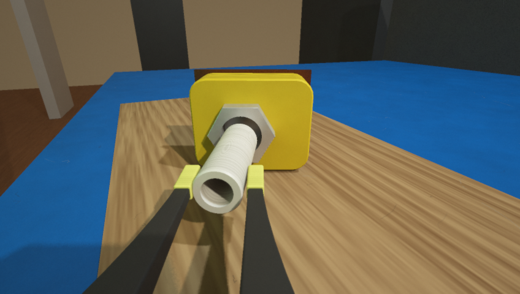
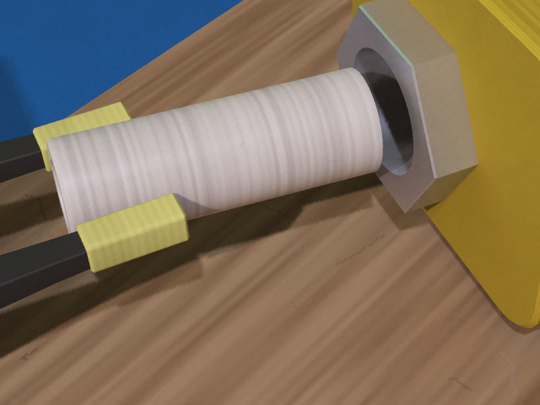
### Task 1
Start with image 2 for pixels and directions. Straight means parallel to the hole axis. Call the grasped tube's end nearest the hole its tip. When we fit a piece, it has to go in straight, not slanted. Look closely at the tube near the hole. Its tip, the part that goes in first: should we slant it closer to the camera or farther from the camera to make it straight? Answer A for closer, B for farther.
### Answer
B

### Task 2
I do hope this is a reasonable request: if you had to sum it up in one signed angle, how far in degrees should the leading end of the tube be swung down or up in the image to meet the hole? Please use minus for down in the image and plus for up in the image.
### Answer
+3°

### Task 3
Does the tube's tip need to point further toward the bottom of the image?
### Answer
No

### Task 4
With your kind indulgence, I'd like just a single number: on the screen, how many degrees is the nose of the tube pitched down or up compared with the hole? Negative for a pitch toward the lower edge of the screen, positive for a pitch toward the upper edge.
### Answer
-3°
